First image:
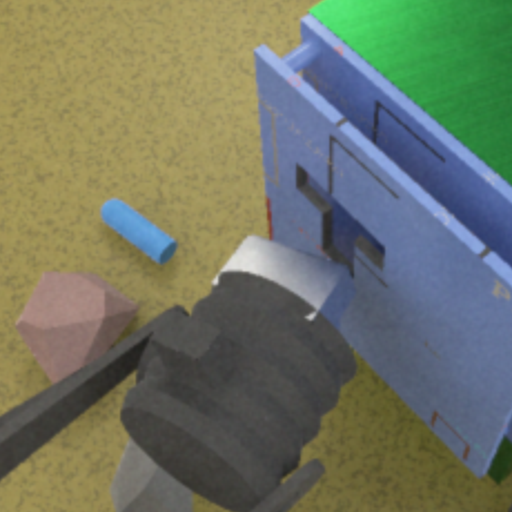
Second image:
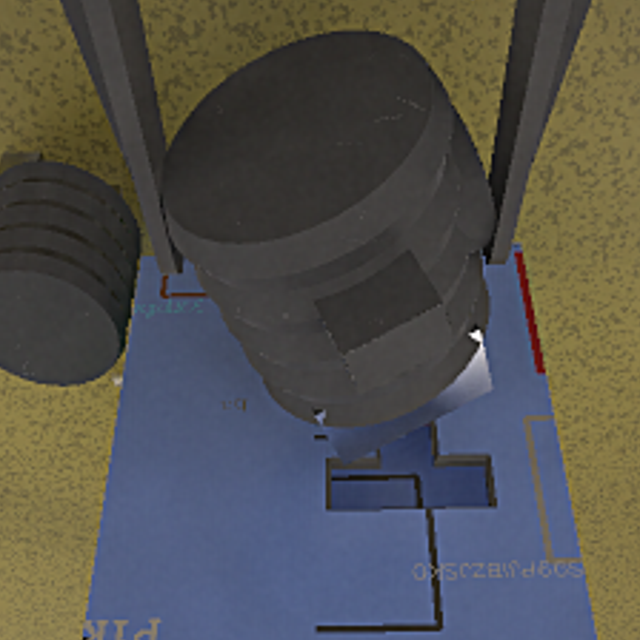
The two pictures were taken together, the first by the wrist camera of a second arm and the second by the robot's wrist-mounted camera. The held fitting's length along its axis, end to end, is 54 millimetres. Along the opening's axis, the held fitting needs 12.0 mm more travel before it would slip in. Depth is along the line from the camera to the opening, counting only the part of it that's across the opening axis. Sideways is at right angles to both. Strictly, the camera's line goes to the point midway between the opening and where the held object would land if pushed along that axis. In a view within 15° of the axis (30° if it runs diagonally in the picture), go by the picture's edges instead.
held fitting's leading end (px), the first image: (313, 285)
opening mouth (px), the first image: (338, 235)
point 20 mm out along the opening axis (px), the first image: (278, 282)
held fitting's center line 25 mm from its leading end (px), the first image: (259, 362)
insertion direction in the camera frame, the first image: [0.74, -0.54, 0.41]
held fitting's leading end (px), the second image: (388, 376)
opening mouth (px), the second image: (406, 441)
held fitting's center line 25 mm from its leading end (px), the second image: (351, 284)
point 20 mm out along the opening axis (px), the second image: (414, 371)
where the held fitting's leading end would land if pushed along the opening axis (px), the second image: (386, 417)
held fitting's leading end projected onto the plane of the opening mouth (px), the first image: (347, 257)
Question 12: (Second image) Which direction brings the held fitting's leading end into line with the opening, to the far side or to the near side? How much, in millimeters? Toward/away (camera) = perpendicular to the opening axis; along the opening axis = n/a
6.0 mm to the near side
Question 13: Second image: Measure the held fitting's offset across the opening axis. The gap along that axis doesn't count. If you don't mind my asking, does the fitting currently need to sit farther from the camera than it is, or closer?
closer
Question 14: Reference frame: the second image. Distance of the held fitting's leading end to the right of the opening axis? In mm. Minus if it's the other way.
-4.6
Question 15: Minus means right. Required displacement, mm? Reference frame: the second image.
-4.6 mm
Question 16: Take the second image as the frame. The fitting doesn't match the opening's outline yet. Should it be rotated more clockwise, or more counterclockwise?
It should be rotated more clockwise.
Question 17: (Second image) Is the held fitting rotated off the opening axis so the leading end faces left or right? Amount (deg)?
16.5° right
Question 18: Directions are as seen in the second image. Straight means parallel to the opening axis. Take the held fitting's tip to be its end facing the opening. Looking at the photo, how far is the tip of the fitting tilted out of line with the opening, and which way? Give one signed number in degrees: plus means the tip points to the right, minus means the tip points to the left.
16.5°
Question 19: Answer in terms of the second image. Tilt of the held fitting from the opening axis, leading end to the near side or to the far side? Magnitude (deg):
6.2° to the far side
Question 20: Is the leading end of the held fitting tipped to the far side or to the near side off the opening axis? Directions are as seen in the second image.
far side
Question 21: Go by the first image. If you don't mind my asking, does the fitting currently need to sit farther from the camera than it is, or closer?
closer
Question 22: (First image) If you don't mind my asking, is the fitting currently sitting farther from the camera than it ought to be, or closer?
farther
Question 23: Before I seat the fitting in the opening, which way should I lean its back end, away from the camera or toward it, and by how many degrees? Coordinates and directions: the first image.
Away from the camera, by 10.1 degrees.
